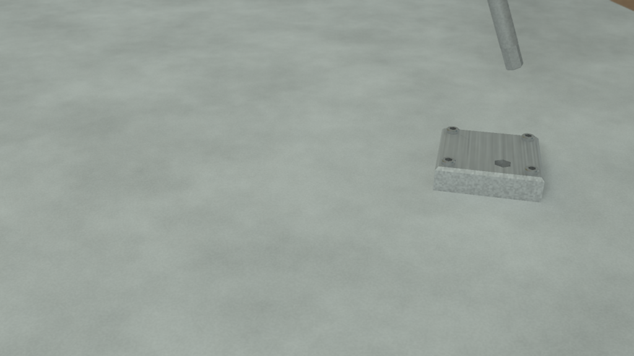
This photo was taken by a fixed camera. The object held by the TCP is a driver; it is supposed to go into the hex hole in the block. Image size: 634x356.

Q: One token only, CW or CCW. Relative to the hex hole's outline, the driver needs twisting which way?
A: CCW
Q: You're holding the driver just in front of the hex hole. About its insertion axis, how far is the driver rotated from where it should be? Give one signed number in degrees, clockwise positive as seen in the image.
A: +13.2°
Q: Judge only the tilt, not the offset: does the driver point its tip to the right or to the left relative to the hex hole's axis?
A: right
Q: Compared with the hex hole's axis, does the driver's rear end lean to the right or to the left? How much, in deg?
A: left, 21.4 deg
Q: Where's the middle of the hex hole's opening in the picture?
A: (502, 163)
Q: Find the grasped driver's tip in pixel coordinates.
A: (515, 67)
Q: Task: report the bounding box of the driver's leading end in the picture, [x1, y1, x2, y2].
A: [507, 64, 522, 70]
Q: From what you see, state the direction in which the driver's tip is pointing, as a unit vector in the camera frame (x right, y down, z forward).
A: [0.35, 0.86, 0.36]
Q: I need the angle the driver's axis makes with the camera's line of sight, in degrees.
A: 72.0 deg
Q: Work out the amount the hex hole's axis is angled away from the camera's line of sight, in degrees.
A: 64.0 deg
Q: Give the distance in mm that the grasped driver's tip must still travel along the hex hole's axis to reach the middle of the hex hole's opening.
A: 45.8 mm
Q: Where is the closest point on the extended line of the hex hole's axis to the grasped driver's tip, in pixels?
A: (517, 67)
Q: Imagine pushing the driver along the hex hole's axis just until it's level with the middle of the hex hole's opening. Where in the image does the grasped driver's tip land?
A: (500, 163)
